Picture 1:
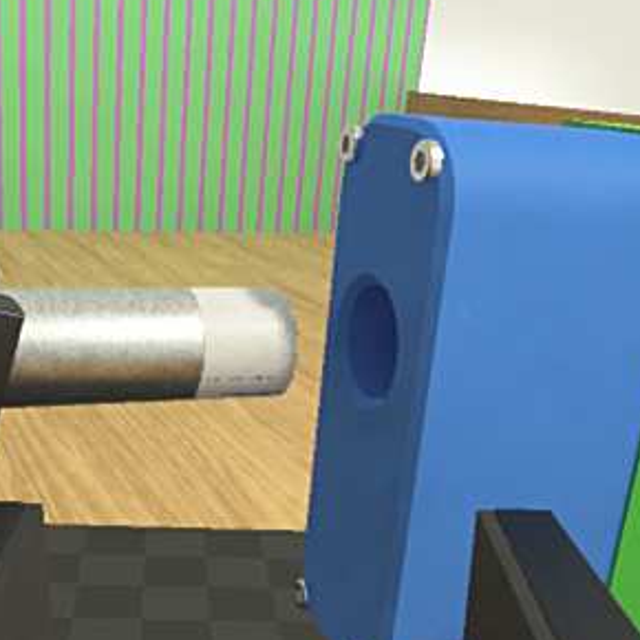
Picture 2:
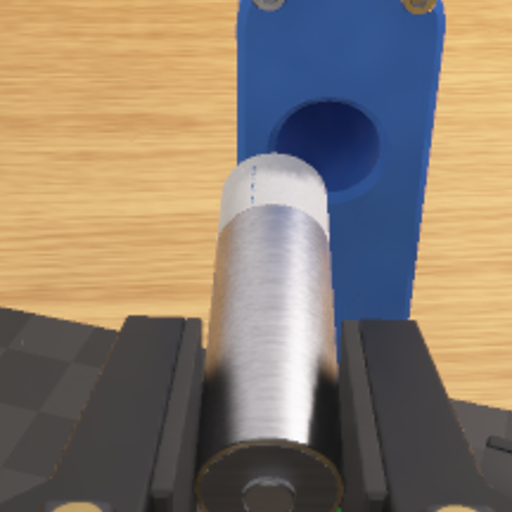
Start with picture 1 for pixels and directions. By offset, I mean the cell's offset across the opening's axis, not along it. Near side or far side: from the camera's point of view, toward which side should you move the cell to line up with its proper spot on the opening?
Near side
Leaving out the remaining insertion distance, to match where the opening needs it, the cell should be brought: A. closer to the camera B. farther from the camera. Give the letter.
A
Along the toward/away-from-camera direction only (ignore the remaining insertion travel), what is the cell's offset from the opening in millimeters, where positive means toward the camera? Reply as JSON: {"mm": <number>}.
{"mm": -10.0}
